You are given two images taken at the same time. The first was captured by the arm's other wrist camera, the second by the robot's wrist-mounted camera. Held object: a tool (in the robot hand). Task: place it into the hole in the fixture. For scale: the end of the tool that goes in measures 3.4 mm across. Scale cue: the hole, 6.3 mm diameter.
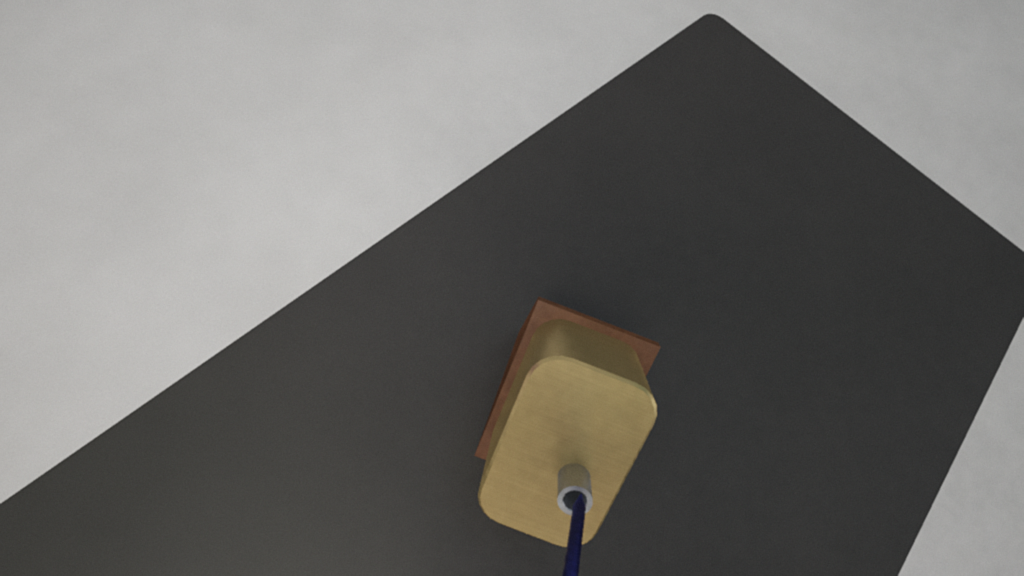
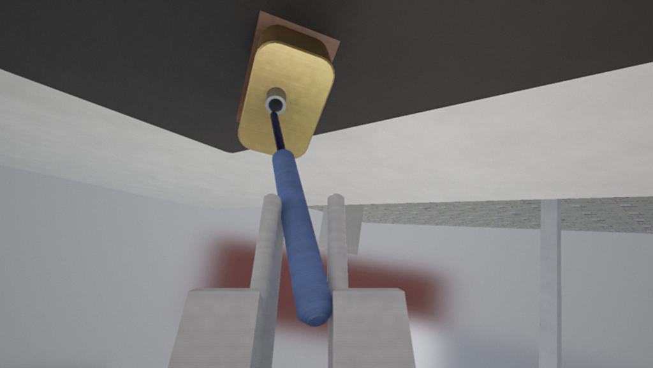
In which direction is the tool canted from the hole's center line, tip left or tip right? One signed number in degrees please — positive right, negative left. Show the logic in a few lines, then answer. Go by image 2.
Tip at (272, 110)
50 mm back along its center line: (286, 174)
If it were straight, that would be at (267, 177)
The difference has a component of 19.1 px right
At about 3.05 px/mm, that's 19.1 / 3.05 = 6.3 mm
Its rear end leans asin(6.3 / 50) = 7° that way, so its tip points left
So: -7
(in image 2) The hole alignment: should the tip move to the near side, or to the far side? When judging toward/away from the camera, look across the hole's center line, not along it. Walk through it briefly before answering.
Image 2: tip at (272, 110), hole at (275, 105)
Image 1: tip at (581, 494), hole at (575, 501)
Let g be the gap along the axis, d the offset away from image 2's camera, and s the offset to the right in image 2
s ≈ -1.1 mm
In image 2 it looks 2.4 mm out along the axis: 0.42 g + 0.91 d + 0.01 s = 2.4
In image 1 it looks -1.6 mm out along the axis: 0.62 g - 0.76 d - 0.19 s = -1.6
Solving: g = 0.2 mm, d = 2.6 mm
So: near side
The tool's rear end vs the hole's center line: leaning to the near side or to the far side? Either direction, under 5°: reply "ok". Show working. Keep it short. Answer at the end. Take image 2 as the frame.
Tip at (272, 110)
50 mm back along its center line: (286, 174)
If it were straight, that would be at (267, 177)
The difference has a component of 3.5 px to the near side
At about 2.4 px/mm, that's 3.5 / 2.4 = 1.5 mm
Its rear end leans asin(1.5 / 50) = 2° that way, so its tip points to the far side
So: ok
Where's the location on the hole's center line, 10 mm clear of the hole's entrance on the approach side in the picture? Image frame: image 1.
(576, 528)
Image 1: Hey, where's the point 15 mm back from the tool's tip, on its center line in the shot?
(575, 536)
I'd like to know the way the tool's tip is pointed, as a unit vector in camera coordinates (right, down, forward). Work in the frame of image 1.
[0.22, -0.26, 0.94]
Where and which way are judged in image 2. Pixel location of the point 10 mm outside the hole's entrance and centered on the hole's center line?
(275, 115)
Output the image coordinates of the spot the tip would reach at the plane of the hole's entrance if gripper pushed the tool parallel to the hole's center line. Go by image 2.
(272, 110)
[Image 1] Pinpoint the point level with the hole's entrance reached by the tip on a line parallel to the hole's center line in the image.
(581, 494)
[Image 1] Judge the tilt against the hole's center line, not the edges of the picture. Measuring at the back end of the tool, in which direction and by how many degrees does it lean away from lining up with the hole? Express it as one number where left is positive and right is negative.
+7°
